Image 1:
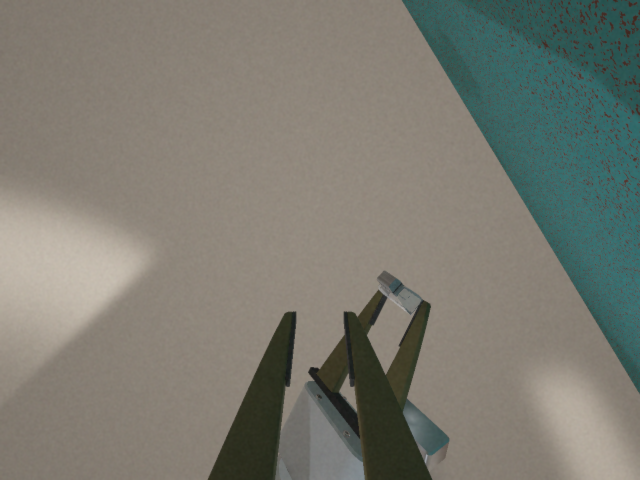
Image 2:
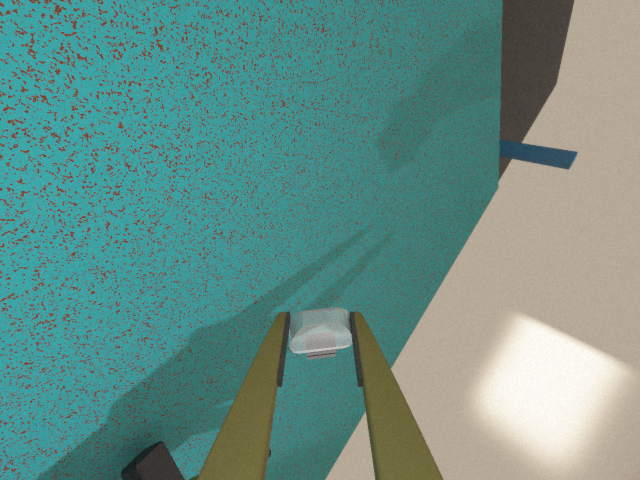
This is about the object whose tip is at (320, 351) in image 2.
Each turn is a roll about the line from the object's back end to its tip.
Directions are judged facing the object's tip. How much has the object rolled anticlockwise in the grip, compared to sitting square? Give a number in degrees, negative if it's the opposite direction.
-7
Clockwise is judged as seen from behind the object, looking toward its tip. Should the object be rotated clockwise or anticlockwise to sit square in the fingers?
Clockwise
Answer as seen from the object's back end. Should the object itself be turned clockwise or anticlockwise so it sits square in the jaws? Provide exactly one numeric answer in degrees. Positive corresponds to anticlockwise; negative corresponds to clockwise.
-7
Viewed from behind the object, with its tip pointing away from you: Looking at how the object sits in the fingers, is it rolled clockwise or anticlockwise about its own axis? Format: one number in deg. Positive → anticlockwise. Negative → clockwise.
7
